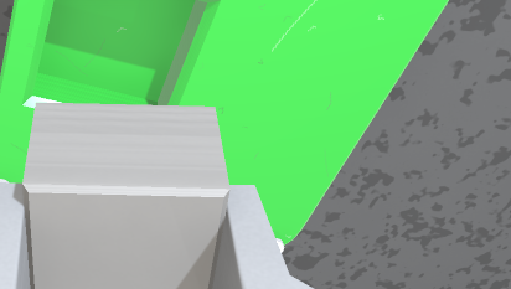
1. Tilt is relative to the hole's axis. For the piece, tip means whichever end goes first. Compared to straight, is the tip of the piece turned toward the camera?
No
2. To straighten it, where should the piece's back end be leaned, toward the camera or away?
It should be leaned away from the camera.
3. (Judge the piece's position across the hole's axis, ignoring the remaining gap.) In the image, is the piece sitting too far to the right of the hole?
Yes
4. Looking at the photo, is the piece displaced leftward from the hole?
No
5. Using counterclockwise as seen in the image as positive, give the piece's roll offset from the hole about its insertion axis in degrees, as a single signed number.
14
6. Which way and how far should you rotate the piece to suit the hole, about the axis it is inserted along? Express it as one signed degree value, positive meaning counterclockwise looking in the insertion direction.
-14°
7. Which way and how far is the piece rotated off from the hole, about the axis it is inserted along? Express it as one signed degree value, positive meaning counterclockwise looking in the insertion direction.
+14°
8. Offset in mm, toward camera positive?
-3.1 mm
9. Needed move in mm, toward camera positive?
3.1 mm
